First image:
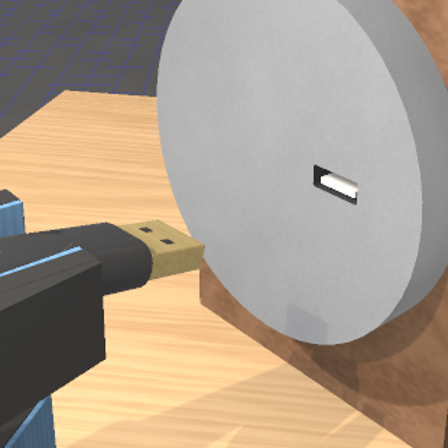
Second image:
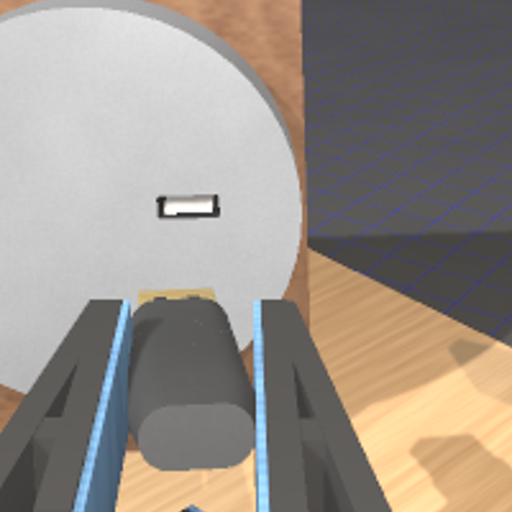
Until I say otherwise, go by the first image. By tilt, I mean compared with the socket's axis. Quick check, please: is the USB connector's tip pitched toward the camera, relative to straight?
No

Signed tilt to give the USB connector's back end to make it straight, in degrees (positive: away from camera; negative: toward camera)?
+14°

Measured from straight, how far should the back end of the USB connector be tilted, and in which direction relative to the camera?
14°, away from the camera

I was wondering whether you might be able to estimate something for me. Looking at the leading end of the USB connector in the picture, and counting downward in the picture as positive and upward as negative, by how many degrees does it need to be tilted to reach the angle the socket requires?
-8°

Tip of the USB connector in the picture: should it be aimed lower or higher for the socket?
higher

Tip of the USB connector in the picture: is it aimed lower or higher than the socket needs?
lower
